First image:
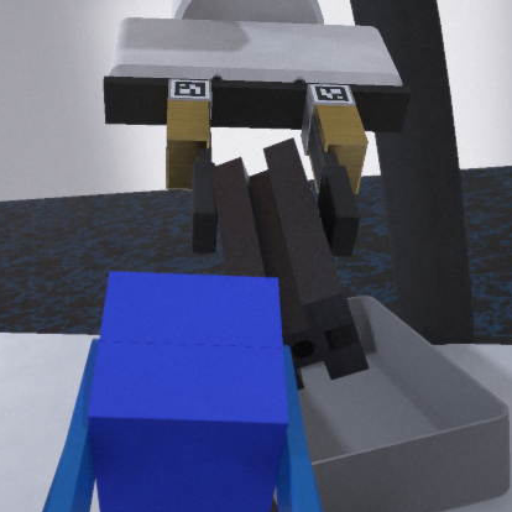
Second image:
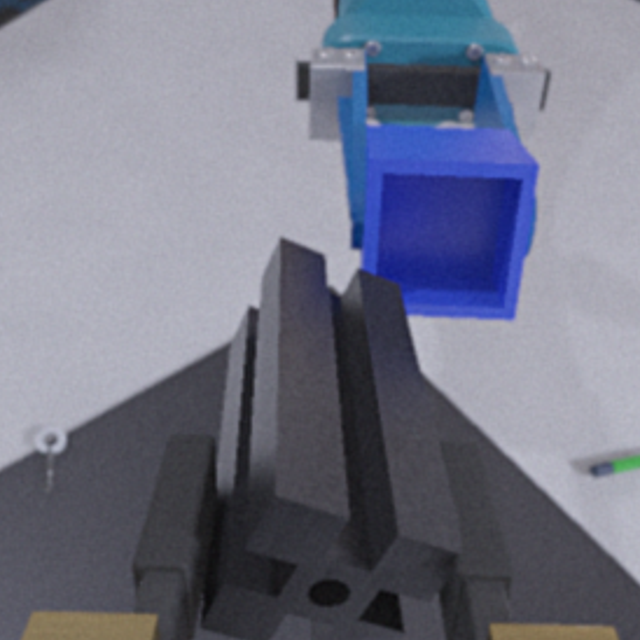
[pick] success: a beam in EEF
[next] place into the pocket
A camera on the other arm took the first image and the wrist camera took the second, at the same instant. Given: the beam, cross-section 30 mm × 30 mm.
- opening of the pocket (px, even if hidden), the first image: [191, 330]
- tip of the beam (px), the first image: [303, 349]
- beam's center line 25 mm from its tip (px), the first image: [289, 291]
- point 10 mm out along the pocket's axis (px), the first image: [192, 301]
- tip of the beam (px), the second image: [314, 313]
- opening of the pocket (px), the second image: [445, 243]
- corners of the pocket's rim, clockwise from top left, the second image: [382, 172], [523, 178], [503, 308], [373, 303]
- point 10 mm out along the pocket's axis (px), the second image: [450, 257]
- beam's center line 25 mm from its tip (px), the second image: [317, 372]
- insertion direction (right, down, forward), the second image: [0.04, -0.47, 0.88]
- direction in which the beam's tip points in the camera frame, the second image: [-0.03, -0.57, 0.82]
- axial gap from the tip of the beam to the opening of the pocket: 8.9 mm
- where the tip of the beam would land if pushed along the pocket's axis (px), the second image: [315, 298]
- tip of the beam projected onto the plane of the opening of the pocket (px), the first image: [305, 375]

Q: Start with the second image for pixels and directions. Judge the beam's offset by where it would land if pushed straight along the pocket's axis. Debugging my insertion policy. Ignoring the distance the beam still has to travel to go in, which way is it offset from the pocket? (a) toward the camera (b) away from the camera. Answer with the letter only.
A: b

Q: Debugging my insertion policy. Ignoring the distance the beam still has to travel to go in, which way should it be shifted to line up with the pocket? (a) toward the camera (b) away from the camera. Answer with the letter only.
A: a

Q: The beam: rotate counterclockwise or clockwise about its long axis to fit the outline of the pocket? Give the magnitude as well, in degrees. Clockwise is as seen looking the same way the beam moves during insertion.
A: 23 degrees counterclockwise

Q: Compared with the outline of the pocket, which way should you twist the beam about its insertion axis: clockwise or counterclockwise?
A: Twist it counterclockwise.

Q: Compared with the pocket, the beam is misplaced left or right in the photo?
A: Left

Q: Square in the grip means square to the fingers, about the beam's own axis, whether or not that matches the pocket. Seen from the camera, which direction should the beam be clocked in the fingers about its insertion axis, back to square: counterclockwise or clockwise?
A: counterclockwise

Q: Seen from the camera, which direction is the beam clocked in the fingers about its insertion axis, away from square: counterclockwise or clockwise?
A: clockwise

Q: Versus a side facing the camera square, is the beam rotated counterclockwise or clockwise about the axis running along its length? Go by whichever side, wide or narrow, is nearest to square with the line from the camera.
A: clockwise

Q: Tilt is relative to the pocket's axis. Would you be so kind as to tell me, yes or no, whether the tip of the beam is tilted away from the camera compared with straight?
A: No

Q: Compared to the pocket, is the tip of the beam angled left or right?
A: Left.

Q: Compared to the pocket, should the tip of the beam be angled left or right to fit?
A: Right.

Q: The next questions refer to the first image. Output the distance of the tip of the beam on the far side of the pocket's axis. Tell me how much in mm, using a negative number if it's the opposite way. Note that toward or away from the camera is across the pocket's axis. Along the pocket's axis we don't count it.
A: 18.5

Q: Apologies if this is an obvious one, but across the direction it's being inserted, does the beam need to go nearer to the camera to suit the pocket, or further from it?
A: nearer

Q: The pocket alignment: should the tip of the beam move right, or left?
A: left
